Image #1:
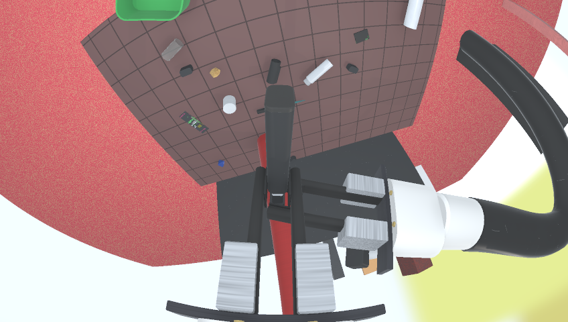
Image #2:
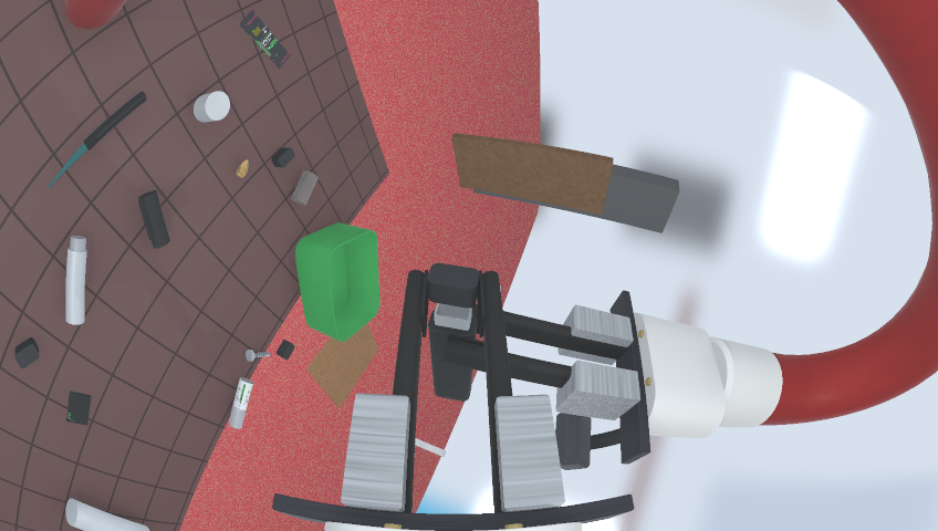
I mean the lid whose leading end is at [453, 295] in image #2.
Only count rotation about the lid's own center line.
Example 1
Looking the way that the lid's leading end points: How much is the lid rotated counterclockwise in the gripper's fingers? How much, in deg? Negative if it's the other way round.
-11.9

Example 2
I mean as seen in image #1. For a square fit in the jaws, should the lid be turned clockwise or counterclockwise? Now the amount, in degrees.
Clockwise, 11.9°

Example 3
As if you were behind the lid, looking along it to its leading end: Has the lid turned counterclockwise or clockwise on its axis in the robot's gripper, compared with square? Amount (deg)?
Clockwise, 11.9°

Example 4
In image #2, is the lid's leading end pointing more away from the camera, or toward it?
Away
